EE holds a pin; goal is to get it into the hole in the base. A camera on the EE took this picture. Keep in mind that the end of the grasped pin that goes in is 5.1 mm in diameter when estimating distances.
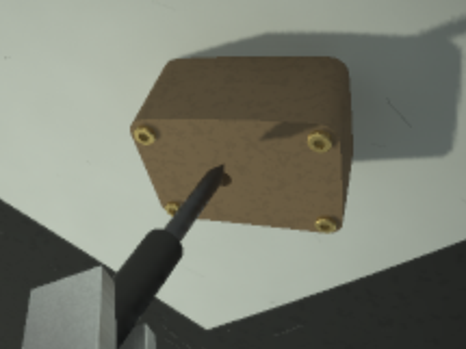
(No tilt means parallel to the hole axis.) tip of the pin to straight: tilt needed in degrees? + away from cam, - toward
-13°

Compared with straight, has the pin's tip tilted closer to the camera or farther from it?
Farther from the camera.

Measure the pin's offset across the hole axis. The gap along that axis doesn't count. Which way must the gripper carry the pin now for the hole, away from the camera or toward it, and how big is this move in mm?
Away from the camera, 16.0 mm.

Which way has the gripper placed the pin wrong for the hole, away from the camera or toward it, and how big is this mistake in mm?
Toward the camera, 16.0 mm.

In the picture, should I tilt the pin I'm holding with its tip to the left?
Yes

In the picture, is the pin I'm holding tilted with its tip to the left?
No
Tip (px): x=223, y=165
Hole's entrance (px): x=221, y=178
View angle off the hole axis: 49 degrees
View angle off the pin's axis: 35 degrees
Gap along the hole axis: 8.9 mm
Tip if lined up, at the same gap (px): x=214, y=199
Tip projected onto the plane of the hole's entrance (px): x=230, y=144
